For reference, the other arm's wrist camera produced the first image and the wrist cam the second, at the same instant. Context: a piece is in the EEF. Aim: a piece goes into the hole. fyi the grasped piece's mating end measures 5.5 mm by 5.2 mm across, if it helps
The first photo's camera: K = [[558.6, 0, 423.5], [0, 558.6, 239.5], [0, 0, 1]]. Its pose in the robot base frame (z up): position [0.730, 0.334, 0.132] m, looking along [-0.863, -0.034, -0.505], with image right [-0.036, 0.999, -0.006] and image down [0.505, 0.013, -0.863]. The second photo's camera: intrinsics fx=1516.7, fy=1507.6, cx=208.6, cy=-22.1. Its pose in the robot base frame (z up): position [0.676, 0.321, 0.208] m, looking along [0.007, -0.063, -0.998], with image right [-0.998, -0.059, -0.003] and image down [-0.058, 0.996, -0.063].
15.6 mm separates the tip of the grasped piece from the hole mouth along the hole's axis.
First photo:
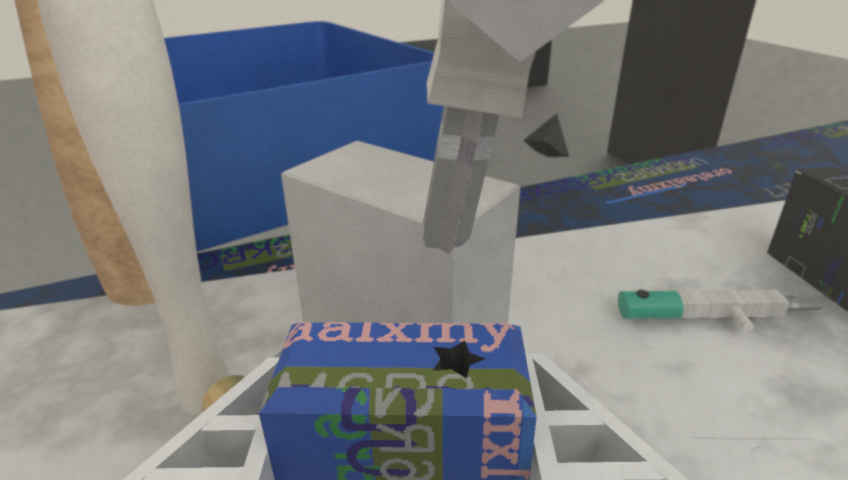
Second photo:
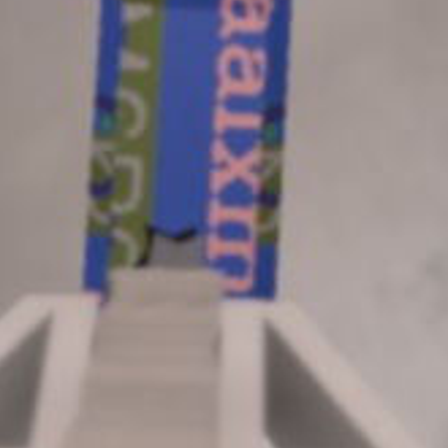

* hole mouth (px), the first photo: (456, 358)
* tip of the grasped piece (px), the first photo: (442, 243)
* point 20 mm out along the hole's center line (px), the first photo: (458, 211)
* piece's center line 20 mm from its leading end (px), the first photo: (481, 57)
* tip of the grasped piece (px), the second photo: (179, 261)
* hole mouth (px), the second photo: (169, 260)
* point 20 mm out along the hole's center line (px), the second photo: (161, 292)
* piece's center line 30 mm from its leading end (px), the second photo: (153, 431)
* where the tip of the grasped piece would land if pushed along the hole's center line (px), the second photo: (184, 240)
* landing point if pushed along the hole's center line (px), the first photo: (442, 352)

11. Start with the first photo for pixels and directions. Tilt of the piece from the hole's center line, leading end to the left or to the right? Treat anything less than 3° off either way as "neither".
left

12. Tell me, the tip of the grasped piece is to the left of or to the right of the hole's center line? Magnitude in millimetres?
left, 1.7 mm

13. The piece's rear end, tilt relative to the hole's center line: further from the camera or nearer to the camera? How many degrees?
nearer, 1°

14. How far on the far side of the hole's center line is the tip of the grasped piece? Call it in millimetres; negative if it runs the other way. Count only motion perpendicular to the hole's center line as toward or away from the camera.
1.1

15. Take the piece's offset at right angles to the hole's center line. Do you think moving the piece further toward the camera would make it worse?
No

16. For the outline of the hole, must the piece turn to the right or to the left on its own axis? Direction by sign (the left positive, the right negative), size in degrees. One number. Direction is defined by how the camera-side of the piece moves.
2
